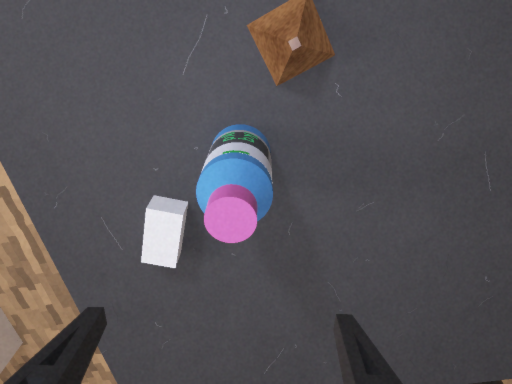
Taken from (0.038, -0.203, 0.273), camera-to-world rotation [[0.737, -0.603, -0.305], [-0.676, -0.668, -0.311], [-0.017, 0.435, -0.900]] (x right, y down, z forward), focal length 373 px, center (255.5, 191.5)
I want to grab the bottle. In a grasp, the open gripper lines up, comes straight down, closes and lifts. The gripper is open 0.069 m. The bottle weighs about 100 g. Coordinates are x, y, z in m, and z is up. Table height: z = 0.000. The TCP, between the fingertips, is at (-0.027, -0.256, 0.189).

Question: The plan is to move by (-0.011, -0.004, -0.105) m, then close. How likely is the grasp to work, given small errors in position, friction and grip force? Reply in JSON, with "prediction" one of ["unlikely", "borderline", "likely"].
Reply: {"prediction": "likely"}

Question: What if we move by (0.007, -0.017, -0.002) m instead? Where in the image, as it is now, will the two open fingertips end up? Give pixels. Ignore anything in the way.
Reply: (165, 330) and (385, 336)

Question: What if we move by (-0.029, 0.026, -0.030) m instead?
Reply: (34, 256) and (216, 261)
